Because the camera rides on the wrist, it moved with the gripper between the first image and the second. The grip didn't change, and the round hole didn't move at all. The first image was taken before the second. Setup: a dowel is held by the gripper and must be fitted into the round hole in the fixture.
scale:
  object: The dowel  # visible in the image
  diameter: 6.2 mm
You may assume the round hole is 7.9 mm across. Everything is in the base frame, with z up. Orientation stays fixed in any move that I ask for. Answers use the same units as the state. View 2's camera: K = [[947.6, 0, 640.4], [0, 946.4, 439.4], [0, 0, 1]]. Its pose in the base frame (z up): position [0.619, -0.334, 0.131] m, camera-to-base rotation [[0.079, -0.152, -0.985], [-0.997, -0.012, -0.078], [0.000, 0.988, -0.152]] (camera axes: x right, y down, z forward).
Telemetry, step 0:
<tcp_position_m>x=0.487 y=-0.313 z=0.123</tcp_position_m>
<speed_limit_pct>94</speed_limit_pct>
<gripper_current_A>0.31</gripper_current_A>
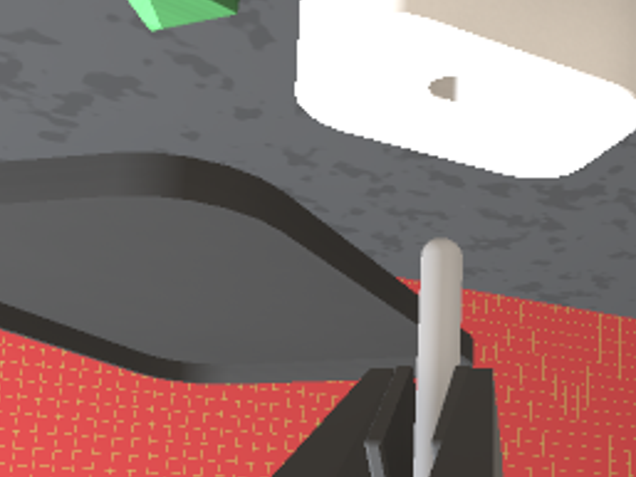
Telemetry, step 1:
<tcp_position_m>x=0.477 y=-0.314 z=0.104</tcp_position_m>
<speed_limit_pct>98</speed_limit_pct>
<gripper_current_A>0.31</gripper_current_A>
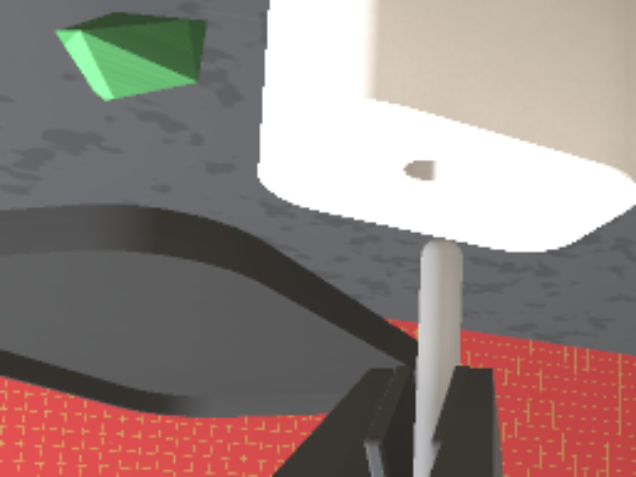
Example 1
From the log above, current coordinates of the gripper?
x=0.477 y=-0.314 z=0.104
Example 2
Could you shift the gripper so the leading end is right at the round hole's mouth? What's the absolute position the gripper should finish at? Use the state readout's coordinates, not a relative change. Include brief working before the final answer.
Now at x=0.477 y=-0.314 z=0.104
Move by x=0.009 y=0.001 z=-0.007
x: 0.477 + 0.009 = 0.486
y: -0.314 + 0.001 = -0.313
z: 0.104 - 0.007 = 0.097
So: x=0.486 y=-0.313 z=0.097
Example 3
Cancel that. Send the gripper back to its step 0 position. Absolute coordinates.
x=0.487 y=-0.313 z=0.123
